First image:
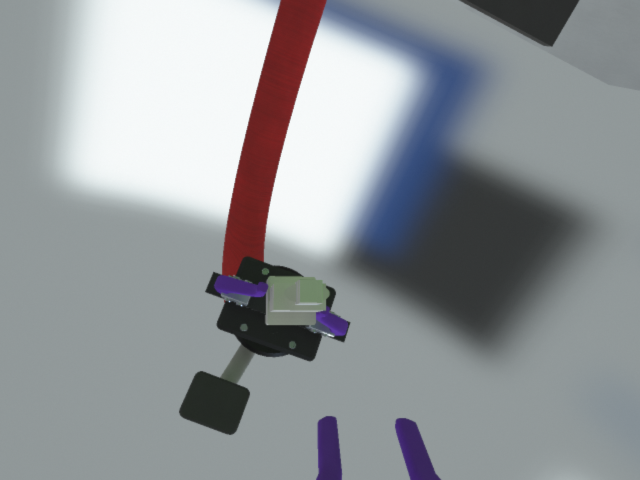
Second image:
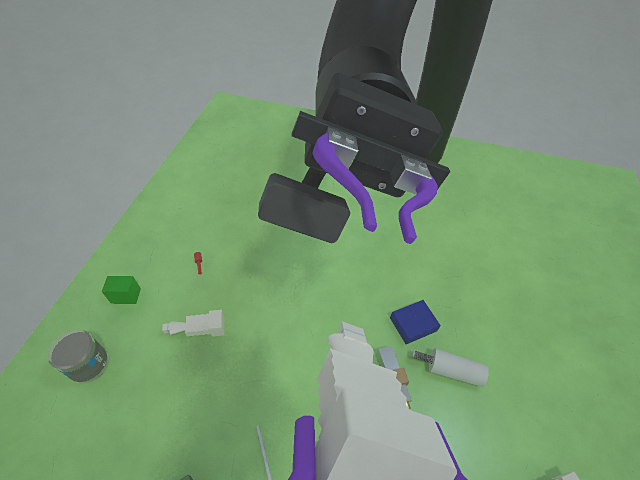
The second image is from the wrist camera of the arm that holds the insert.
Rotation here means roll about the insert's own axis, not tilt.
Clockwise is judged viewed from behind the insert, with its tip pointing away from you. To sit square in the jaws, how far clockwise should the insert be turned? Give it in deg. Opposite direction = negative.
-19
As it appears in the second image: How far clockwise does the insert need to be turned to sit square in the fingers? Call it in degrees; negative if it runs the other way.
-19
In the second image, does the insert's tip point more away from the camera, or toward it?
away
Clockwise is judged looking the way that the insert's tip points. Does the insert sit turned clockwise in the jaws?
yes
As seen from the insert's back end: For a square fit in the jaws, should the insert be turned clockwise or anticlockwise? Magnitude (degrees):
19 degrees anticlockwise
